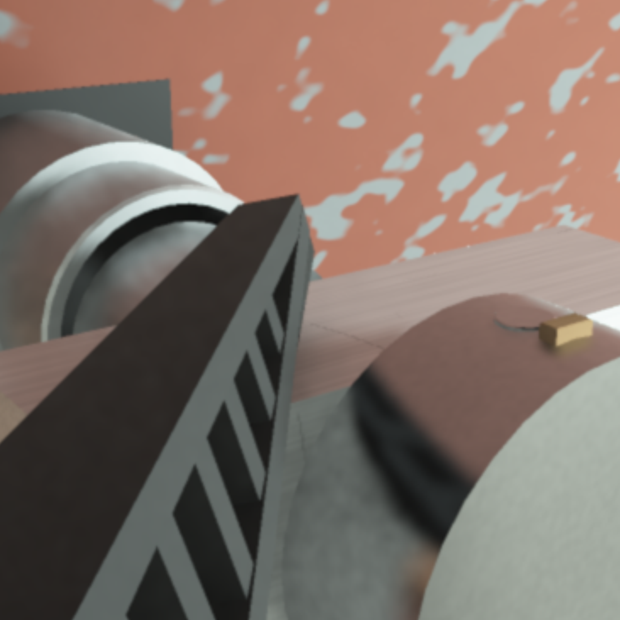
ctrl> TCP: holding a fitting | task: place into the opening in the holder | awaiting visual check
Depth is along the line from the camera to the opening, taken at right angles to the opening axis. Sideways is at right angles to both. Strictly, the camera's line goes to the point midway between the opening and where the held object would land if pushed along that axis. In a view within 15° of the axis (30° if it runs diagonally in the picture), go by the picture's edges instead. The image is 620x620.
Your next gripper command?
Shift the fitting 0.8 mm toward the top of the picture. Then guide it straight in.
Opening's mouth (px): [175, 320]
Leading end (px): [173, 328]
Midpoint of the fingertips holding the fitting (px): [328, 401]
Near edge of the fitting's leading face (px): [91, 279]
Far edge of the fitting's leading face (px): [245, 371]
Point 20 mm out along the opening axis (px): [284, 385]
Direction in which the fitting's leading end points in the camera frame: [-0.64, -0.28, 0.72]
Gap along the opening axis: 0.8 mm
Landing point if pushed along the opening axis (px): [169, 326]
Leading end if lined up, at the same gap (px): [179, 322]
